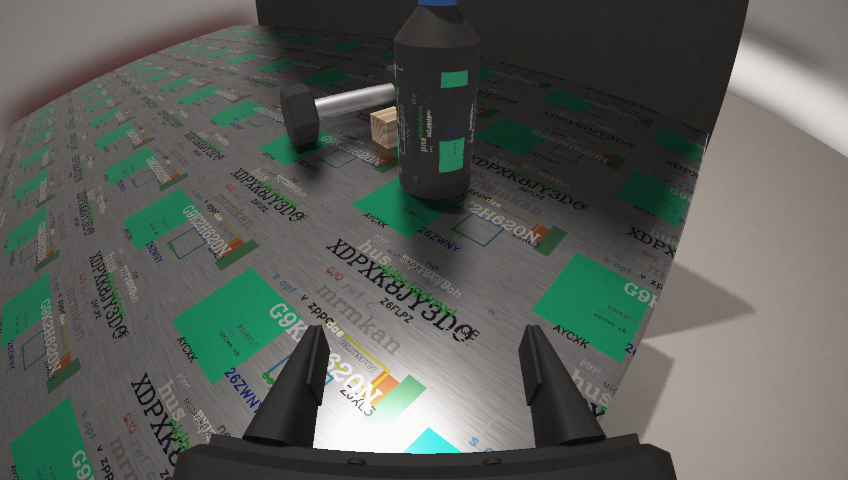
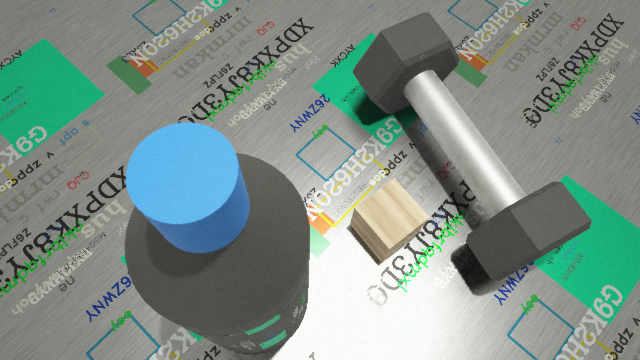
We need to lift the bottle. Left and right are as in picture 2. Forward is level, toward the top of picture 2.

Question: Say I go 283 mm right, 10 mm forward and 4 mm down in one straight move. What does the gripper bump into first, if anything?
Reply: The bottle
